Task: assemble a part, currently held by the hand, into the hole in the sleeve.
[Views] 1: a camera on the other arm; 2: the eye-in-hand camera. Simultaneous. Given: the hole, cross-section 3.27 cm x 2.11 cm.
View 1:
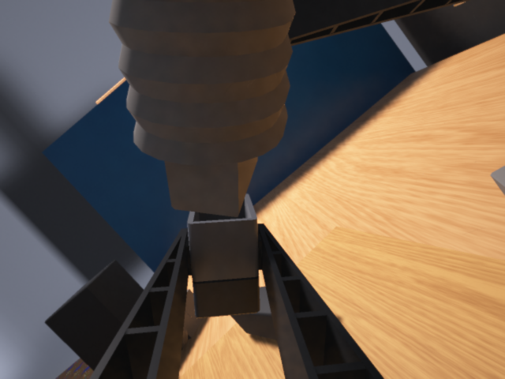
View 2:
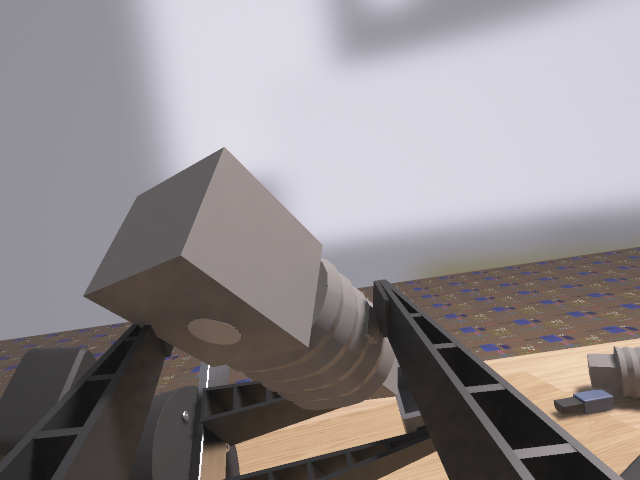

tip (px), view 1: (219, 184)
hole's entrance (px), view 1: (221, 206)
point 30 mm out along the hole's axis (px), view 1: (217, 132)
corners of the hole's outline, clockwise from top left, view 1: (197, 197), (244, 194), (251, 217), (193, 221)
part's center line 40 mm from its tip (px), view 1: (212, 50)
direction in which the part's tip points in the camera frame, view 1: [-0.01, 0.82, 0.57]
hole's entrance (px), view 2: (436, 381)
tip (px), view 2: (364, 377)
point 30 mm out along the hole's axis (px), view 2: (430, 341)
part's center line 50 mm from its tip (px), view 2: (290, 321)
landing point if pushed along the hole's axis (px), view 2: (371, 396)
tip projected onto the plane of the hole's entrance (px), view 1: (222, 231)
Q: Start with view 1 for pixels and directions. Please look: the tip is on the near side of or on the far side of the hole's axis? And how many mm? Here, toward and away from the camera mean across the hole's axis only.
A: near side, 28.3 mm
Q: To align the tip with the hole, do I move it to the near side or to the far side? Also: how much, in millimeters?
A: far side, 28.3 mm
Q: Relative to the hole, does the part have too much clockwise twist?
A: Yes.
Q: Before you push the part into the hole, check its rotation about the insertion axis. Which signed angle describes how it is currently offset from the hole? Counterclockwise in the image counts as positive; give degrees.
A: -17°
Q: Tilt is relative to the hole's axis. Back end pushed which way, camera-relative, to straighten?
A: Away from the camera.
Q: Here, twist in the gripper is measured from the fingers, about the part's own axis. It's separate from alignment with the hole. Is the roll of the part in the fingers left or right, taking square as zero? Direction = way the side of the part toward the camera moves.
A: left
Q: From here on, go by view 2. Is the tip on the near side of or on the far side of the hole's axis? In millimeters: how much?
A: near side, 1.0 mm
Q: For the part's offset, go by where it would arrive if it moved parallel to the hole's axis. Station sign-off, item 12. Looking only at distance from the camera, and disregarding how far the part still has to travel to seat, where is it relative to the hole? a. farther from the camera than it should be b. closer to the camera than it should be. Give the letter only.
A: b
